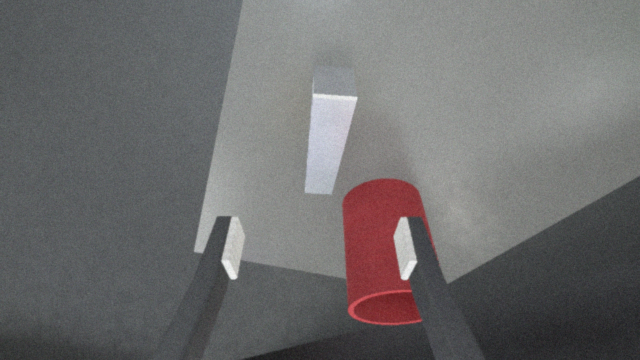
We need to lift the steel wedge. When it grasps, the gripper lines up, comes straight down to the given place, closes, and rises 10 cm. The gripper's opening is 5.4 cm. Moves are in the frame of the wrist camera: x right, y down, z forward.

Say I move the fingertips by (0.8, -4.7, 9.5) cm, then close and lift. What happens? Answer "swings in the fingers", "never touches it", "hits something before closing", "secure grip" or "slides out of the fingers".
secure grip

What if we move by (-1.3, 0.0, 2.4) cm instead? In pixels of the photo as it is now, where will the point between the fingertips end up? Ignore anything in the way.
(289, 217)

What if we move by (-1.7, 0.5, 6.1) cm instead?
(289, 218)

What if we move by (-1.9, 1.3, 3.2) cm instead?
(278, 243)

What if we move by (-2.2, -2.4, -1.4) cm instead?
(245, 154)
